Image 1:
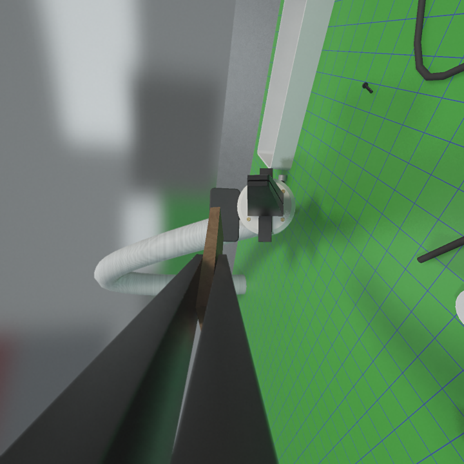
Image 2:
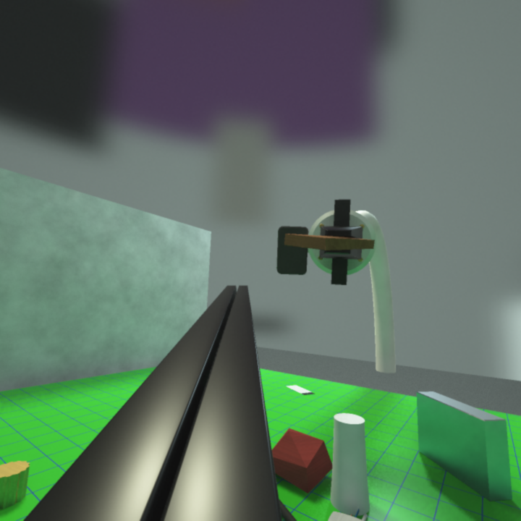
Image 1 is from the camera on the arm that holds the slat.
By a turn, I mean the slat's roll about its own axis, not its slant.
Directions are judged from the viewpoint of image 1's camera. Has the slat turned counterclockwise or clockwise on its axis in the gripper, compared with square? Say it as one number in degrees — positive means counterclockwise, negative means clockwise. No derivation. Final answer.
4.6
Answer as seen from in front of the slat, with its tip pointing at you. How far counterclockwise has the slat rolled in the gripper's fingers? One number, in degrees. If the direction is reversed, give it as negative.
-4.6
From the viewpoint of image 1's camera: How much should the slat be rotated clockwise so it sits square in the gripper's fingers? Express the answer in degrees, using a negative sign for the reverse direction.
4.6
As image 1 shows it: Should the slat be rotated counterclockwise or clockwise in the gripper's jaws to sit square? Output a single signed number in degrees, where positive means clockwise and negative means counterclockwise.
4.6
